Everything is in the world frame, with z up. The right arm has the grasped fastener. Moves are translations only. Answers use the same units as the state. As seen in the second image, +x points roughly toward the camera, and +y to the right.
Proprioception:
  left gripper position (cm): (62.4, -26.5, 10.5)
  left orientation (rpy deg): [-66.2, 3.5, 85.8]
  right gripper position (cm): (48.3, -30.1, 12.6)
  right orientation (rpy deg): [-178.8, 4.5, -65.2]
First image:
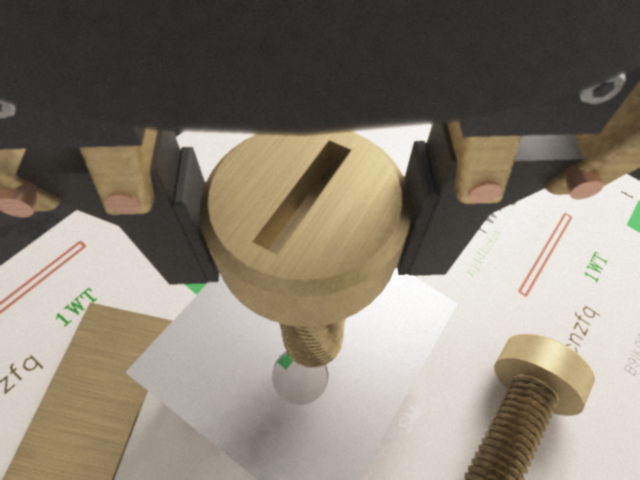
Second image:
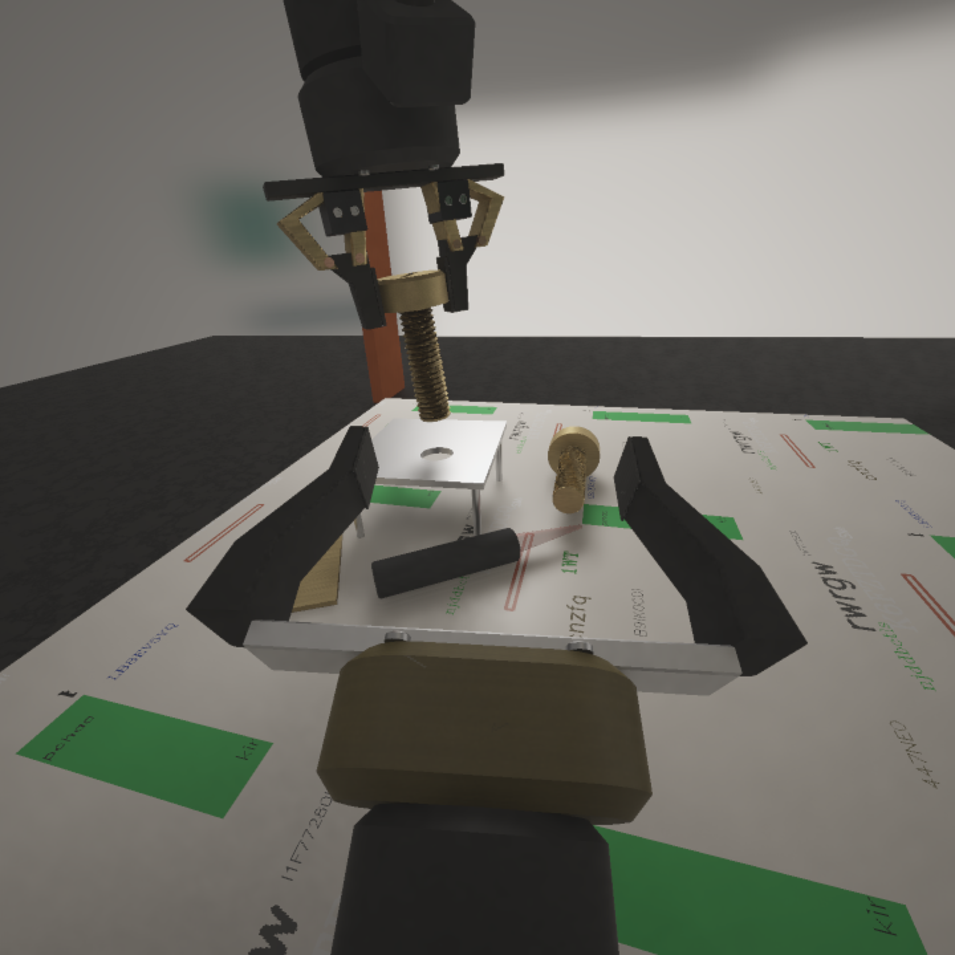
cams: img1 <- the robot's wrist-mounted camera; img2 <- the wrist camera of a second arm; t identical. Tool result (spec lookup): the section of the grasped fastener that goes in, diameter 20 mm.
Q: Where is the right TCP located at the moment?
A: (48.3, -30.1, 12.6)

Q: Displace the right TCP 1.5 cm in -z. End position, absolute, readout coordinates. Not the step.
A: (48.3, -30.1, 11.1)
